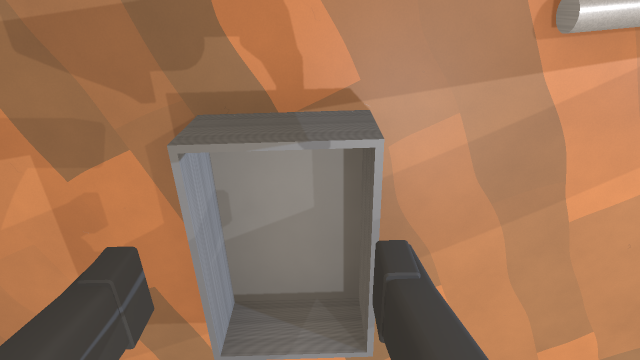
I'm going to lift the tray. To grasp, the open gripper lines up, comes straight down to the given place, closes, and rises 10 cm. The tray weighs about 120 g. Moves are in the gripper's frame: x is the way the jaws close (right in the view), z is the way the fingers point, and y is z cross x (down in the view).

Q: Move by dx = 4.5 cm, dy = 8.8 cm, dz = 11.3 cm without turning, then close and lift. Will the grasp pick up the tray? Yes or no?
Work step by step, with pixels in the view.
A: Open fingertips: [314, 266] and [411, 263]
Their height above the table: 1.3 cm
Way in: clear.
The fingers overlap it by 3.7 cm from their tips.
Width at the pads: 0.3 cm
Once gripped, the pads press on it head-on.
Weight: about 120 g
Center of mass: [289, 234], 5.6 cm horizontally from the middle of where it's gripped
The pads can hold that.
Answer: Yes

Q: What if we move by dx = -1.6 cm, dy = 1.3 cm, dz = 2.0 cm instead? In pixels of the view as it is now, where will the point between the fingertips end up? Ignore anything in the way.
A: [226, 266]
